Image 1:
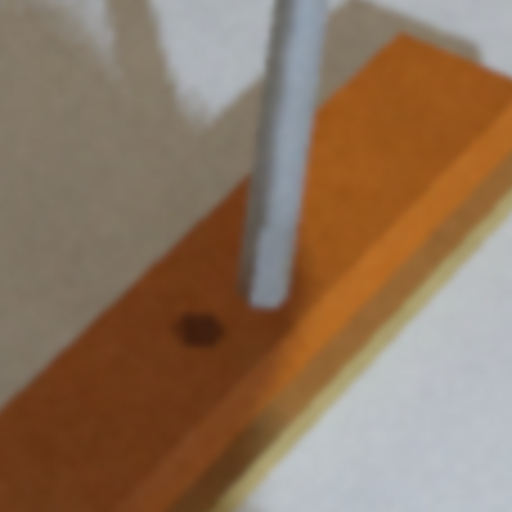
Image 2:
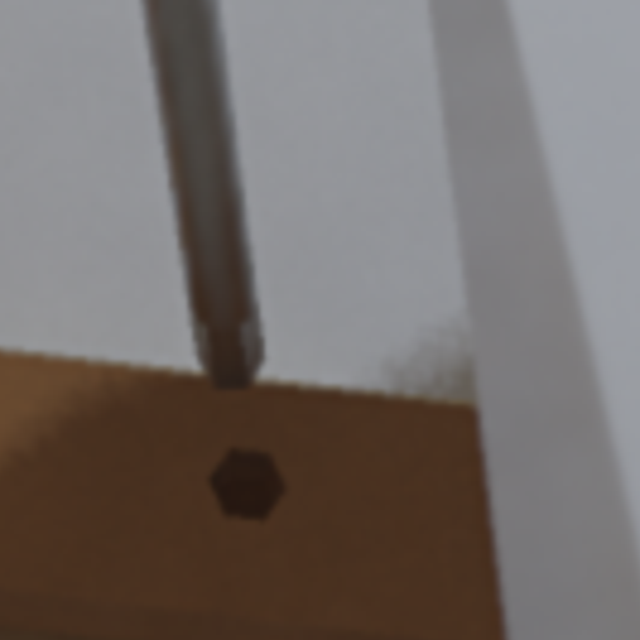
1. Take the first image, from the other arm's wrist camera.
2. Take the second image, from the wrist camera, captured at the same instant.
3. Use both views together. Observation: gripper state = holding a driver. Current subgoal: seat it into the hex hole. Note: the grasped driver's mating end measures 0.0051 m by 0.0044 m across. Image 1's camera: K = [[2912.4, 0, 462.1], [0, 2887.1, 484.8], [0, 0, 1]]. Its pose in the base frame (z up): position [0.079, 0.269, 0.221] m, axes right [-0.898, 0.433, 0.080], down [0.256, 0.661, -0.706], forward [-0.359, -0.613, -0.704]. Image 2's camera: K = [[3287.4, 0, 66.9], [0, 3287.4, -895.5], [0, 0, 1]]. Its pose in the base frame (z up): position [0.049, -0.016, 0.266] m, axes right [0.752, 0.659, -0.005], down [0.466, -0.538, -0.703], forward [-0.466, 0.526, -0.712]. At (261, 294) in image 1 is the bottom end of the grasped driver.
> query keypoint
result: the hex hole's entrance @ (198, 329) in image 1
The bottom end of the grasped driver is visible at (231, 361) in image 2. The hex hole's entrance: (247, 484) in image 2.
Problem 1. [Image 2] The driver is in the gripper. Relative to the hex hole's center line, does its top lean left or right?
Left
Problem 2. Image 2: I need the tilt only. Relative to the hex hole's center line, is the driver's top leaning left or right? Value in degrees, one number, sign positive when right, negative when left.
-5.6
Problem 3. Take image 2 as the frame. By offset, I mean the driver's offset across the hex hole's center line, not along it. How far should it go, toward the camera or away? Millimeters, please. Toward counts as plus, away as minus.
+6 mm
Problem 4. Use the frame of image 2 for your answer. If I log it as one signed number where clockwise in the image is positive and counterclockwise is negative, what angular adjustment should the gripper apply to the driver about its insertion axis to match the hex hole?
6.6°
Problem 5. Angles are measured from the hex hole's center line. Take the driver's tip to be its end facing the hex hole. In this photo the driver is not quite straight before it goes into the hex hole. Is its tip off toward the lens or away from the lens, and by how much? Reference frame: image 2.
Toward the lens, 1.5°
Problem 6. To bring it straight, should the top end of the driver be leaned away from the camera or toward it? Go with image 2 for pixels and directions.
Lean it 1.5 degrees toward the camera.
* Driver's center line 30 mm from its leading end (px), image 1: (295, 42)
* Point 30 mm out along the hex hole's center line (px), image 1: (203, 95)
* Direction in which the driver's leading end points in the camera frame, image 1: [-0.15, 0.75, 0.65]
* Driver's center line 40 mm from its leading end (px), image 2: (191, 77)
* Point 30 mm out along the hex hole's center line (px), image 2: (262, 304)
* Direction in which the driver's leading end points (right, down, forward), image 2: [0.10, 0.73, 0.68]
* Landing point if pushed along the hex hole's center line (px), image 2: (229, 399)
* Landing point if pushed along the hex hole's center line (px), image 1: (259, 343)
